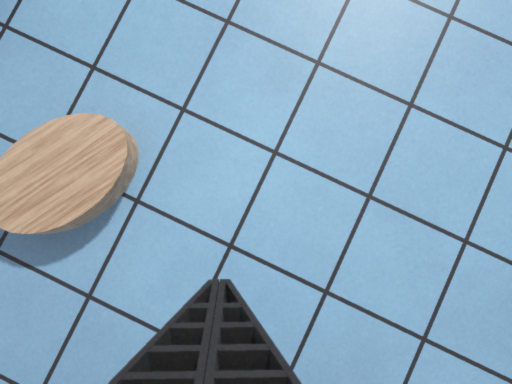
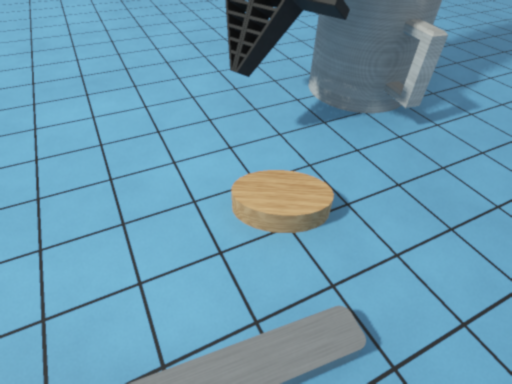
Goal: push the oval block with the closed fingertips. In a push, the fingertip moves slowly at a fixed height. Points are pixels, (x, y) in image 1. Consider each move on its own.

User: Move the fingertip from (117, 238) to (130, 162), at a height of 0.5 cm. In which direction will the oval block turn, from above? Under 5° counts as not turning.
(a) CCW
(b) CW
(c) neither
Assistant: a

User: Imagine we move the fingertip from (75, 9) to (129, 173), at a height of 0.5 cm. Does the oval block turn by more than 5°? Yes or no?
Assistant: Yes

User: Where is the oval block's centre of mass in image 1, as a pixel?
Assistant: (65, 175)
